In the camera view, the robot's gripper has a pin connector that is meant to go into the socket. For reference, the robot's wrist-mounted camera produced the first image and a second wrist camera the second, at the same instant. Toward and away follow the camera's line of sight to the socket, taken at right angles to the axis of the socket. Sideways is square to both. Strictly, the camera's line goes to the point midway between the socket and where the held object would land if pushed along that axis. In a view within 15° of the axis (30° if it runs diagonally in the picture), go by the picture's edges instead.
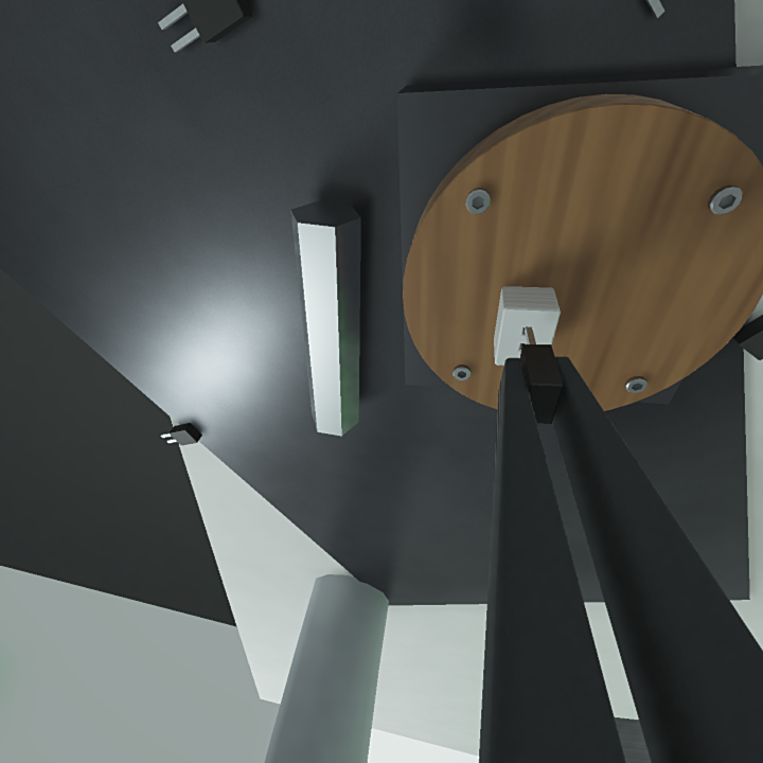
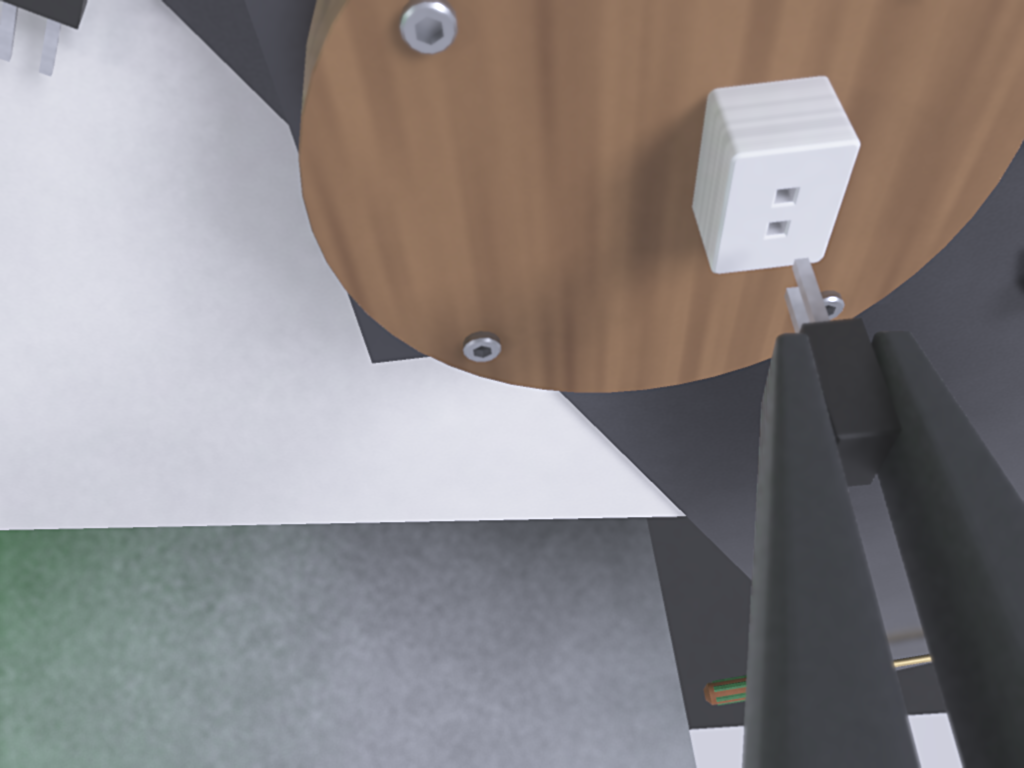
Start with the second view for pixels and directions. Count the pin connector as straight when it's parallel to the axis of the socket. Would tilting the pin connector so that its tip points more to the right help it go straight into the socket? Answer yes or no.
no
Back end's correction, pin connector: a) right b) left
a
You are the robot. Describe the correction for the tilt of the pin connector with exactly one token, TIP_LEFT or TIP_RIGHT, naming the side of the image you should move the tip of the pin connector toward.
TIP_LEFT
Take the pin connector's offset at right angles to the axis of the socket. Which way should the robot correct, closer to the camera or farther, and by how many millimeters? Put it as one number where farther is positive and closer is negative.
-4.6 mm
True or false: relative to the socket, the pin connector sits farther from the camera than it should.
True
